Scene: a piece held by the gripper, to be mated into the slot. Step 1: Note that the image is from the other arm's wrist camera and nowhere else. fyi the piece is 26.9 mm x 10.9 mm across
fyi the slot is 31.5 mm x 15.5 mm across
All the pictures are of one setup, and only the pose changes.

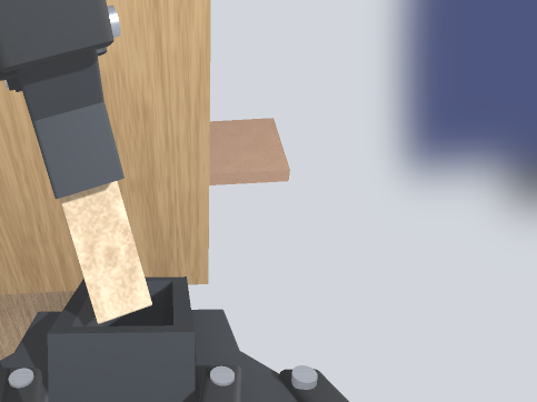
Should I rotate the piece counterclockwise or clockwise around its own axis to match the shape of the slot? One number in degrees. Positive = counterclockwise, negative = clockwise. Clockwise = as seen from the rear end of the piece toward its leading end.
-13

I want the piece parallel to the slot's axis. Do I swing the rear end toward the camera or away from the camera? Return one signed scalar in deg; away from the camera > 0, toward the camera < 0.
6

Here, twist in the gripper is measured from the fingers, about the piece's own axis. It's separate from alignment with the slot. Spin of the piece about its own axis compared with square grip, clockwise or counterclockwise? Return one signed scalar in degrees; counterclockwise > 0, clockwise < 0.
0
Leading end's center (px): (115, 292)
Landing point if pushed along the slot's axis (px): (115, 306)
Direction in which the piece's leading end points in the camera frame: [0.26, 0.96, 0.13]

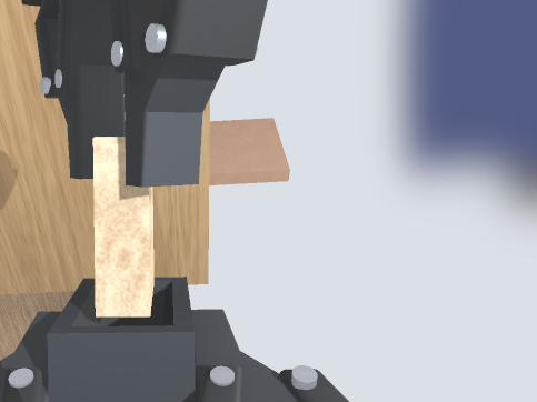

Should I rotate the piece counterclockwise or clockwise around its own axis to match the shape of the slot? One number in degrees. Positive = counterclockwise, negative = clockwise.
0

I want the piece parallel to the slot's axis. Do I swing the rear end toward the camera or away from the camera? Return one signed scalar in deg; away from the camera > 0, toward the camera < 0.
0

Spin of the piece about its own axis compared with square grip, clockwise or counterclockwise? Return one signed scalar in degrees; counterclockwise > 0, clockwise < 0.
-28
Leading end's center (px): (128, 299)
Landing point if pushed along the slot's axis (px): (128, 300)
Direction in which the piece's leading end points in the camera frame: [0.01, 1.00, 0.01]

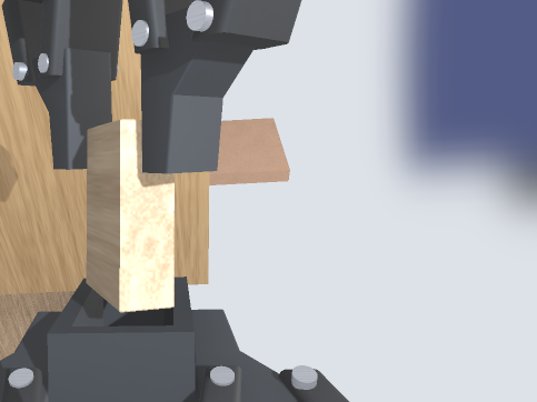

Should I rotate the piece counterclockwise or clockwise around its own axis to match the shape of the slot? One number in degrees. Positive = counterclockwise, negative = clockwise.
-22

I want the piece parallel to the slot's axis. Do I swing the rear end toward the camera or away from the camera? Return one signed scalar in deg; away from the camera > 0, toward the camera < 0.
-2

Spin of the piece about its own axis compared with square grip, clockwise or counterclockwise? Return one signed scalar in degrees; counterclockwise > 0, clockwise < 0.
-17
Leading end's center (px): (126, 295)
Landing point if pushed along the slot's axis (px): (126, 308)
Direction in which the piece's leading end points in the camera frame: [0.00, 1.00, -0.03]

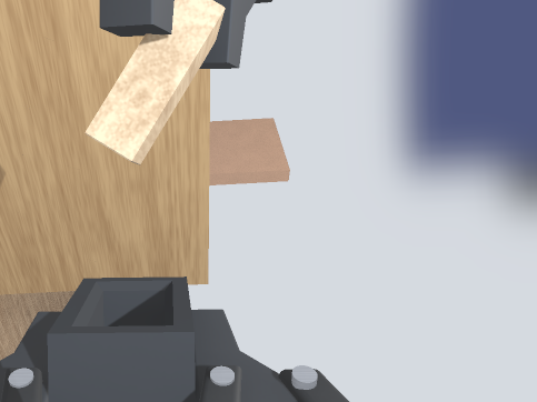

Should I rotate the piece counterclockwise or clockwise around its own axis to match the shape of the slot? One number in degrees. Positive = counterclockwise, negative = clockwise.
1

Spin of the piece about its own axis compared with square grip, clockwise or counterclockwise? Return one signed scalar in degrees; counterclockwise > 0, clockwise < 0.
25
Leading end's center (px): (115, 151)
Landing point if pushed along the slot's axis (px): (118, 300)
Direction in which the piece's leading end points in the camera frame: [-0.52, 0.85, -0.02]

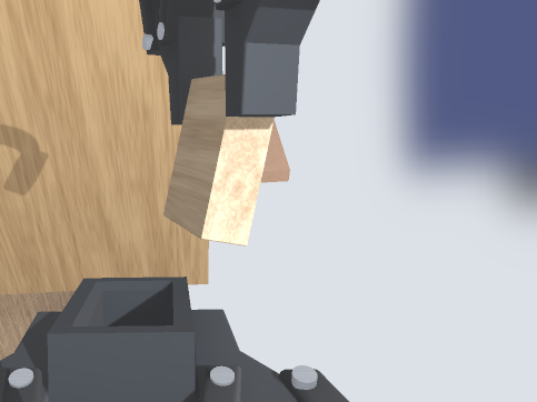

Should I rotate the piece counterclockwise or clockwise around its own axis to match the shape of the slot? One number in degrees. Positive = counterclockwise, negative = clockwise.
-18

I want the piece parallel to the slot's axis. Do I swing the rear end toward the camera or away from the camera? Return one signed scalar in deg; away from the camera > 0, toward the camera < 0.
1

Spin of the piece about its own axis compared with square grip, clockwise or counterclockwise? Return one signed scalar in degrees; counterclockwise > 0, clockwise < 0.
0
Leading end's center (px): (201, 229)
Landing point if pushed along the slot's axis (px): (202, 289)
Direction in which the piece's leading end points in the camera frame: [-0.20, 0.98, 0.02]

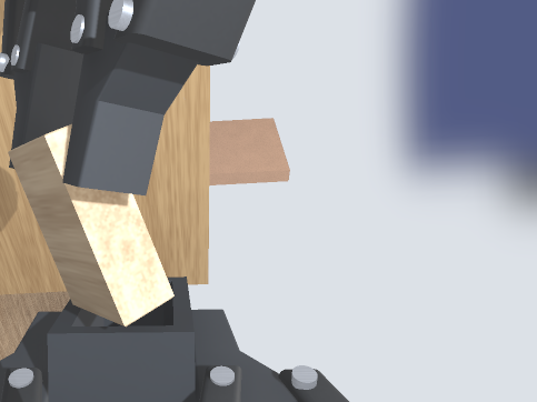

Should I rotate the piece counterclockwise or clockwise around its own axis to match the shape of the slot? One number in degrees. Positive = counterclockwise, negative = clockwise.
-30

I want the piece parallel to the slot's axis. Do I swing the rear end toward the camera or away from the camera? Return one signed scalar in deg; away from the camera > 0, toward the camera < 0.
4

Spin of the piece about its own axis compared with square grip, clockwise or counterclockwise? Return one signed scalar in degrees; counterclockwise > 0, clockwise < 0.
2
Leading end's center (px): (119, 301)
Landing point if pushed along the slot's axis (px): (120, 318)
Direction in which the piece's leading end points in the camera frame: [0.37, 0.92, 0.09]

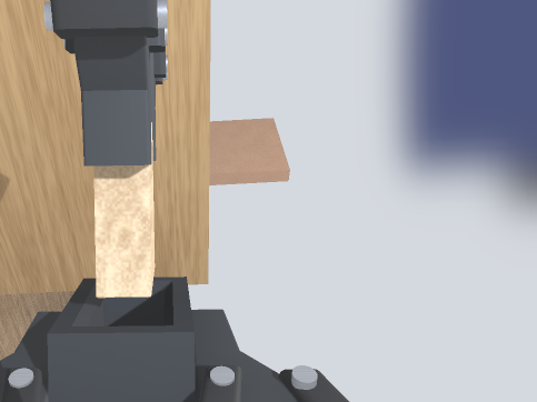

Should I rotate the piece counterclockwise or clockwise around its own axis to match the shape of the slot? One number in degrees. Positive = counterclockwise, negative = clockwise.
0

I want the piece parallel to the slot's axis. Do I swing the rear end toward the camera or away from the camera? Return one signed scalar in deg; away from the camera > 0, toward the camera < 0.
0

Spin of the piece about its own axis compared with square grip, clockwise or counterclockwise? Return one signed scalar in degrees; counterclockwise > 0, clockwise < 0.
0
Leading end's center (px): (128, 281)
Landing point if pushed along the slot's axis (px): (129, 300)
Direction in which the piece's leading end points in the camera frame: [0.02, 1.00, 0.01]

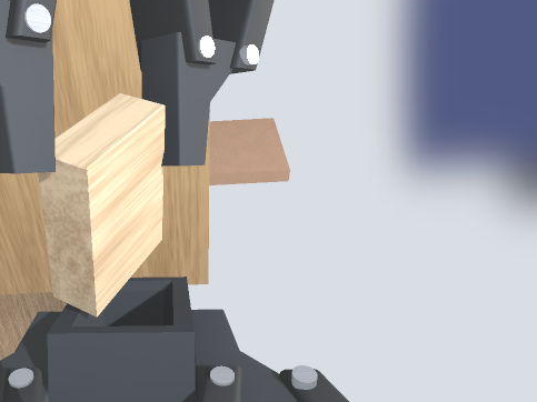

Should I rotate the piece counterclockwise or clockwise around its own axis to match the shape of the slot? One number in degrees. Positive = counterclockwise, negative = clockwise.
28

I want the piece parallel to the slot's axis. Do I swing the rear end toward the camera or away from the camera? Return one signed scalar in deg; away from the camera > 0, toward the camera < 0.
32

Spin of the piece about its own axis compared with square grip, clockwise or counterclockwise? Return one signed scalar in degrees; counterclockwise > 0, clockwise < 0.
23
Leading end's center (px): (111, 267)
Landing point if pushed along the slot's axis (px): (111, 300)
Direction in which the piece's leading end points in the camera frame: [-0.02, 0.84, 0.54]
